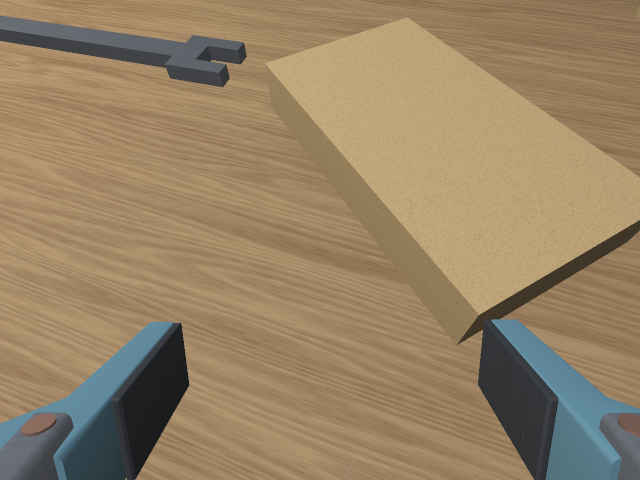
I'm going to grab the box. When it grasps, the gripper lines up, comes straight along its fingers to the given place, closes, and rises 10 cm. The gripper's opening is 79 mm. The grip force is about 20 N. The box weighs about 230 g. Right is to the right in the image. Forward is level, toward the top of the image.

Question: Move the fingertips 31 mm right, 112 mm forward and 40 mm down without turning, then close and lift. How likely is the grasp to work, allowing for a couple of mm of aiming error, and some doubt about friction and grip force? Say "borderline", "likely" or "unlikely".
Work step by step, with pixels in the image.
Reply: Open fingertips: (313, 167) and (465, 164)
Their height above the table: 38 mm
Way in: a finger hits the box at (474, 184).
Answer: unlikely

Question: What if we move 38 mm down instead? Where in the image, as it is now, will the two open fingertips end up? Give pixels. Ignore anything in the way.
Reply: (220, 389) and (446, 388)

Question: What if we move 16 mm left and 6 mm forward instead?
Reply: (132, 332) and (414, 330)
